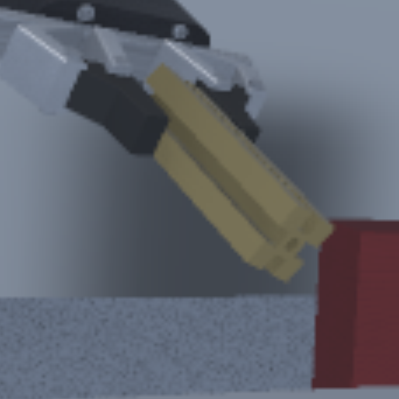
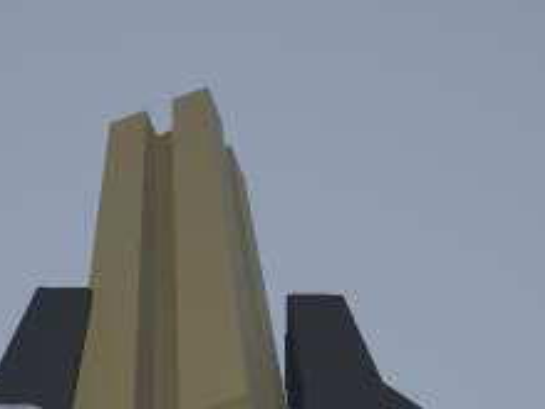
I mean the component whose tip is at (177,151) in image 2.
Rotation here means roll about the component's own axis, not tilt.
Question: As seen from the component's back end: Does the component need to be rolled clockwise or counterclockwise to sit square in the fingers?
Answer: clockwise
